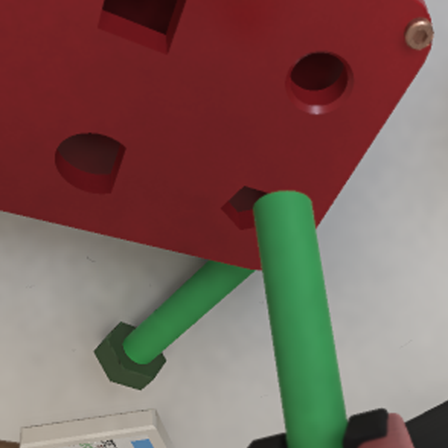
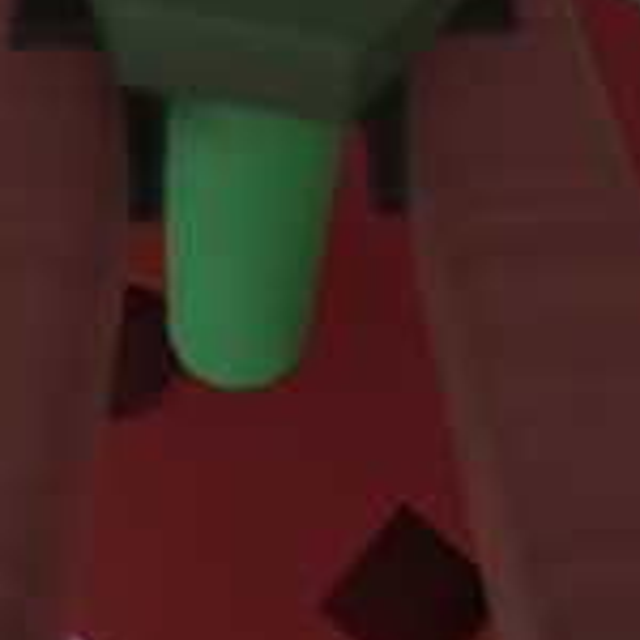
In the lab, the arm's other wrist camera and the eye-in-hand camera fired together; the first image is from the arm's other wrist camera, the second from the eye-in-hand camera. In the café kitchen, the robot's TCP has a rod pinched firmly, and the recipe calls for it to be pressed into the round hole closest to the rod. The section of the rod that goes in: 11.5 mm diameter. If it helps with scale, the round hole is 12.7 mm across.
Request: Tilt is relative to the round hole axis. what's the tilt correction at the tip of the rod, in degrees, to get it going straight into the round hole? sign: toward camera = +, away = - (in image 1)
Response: -16°

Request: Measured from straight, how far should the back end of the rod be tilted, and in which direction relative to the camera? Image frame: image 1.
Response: 16°, toward the camera

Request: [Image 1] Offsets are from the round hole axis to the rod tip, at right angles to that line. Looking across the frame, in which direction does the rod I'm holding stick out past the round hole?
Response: To the left.

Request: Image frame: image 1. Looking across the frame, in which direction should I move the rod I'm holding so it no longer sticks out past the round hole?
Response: To the right.

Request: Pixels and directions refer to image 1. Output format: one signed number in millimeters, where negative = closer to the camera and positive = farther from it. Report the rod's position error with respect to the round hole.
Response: 2
